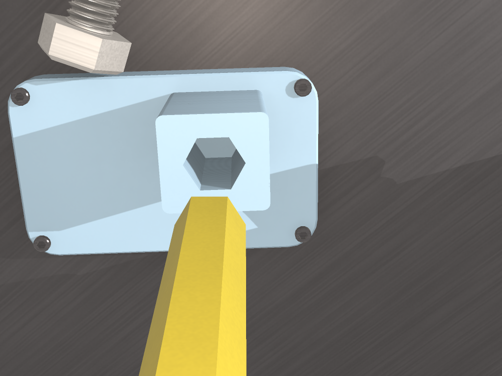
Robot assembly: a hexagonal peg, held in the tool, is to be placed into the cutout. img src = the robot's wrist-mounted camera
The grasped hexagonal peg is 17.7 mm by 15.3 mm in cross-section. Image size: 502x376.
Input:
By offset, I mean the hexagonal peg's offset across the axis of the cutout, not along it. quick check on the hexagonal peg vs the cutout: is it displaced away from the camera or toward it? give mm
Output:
away from the camera, 7.9 mm
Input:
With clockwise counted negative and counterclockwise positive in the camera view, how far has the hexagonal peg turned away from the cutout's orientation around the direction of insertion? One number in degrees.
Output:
-2°
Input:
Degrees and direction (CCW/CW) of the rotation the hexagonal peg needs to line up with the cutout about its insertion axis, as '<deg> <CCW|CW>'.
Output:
2 CCW
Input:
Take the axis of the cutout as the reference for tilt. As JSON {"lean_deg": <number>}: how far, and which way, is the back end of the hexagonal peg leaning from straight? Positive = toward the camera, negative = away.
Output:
{"lean_deg": -5}
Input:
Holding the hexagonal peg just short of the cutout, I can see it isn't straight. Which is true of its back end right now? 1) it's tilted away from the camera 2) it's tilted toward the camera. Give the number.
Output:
1
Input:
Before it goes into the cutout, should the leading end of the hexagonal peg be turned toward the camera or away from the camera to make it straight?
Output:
away
